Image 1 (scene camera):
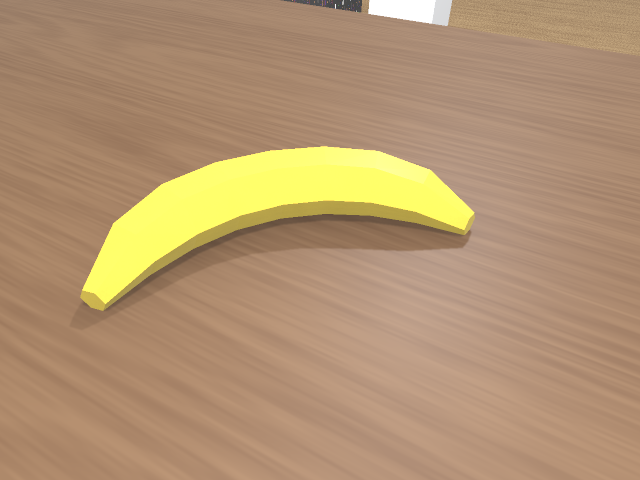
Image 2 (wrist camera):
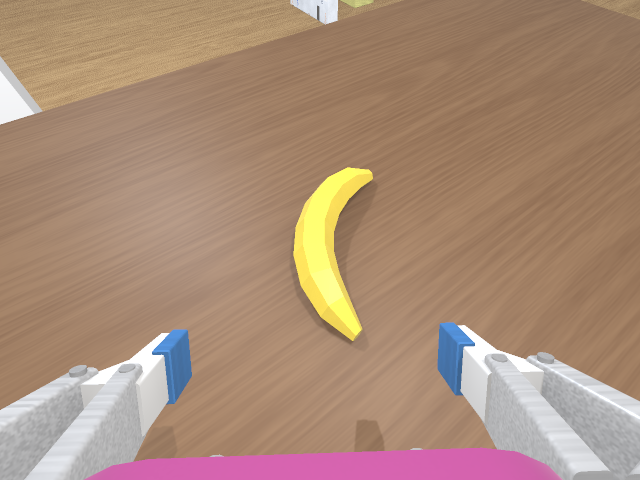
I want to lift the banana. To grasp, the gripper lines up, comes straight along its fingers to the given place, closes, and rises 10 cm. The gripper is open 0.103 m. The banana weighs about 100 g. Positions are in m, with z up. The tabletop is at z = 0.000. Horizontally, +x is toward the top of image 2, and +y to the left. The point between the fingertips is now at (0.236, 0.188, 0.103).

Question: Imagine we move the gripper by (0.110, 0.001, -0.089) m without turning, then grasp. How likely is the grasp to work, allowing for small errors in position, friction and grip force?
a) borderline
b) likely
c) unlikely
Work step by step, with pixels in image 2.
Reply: Open fingertips: (253, 249) and (376, 247)
Their height above the table: 0.014 m
Way in: clear.
The fingers overlap it by 0.030 m from their tips.
Width at the pads: 0.034 m
Once gripped, the pads press on it about 5° from head-on.
Weight: about 100 g
Center of mass: (326, 231)
The pads can hold that.
Answer: b
